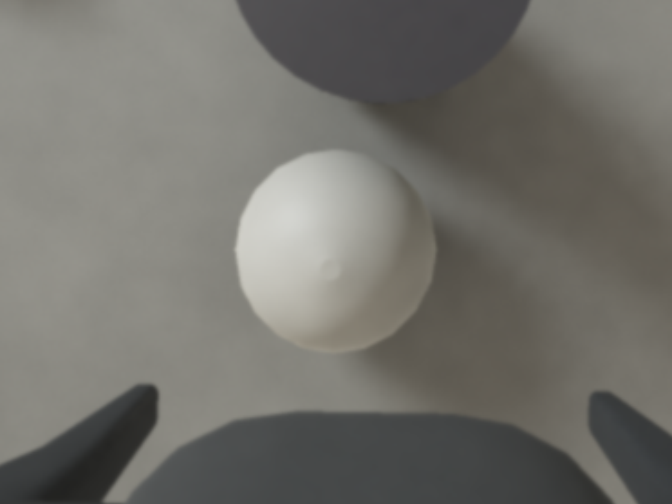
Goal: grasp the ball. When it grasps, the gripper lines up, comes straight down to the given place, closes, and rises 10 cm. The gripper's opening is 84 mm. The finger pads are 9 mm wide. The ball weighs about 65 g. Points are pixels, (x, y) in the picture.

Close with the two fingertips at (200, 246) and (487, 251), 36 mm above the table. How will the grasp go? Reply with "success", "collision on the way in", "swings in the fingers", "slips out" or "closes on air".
success
